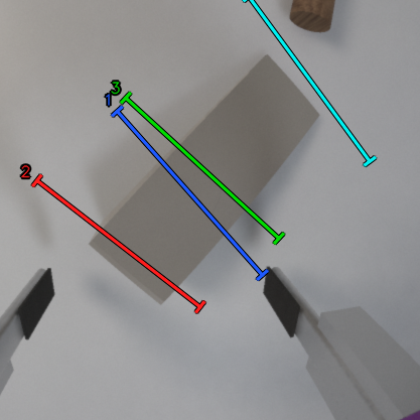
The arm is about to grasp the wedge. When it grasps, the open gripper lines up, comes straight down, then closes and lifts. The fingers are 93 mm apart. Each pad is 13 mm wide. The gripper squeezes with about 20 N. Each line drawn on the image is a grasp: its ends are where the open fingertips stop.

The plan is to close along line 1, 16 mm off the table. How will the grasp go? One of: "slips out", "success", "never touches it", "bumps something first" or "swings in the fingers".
success
